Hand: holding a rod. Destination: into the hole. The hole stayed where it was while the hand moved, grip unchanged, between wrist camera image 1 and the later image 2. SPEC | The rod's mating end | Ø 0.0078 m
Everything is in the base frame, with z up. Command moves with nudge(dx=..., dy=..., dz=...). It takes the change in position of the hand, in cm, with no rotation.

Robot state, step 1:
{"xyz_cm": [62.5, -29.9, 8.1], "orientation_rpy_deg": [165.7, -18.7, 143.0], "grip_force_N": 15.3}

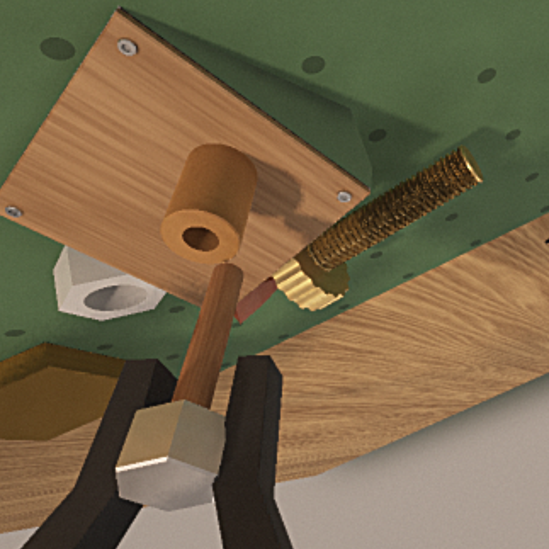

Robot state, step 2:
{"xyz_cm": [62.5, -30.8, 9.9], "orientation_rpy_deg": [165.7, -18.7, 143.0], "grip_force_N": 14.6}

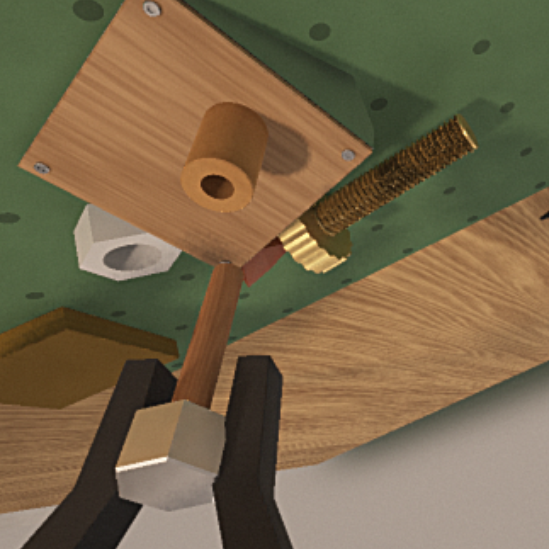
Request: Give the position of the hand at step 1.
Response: [62.5, -29.9, 8.1]
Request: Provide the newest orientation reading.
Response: [165.7, -18.7, 143.0]
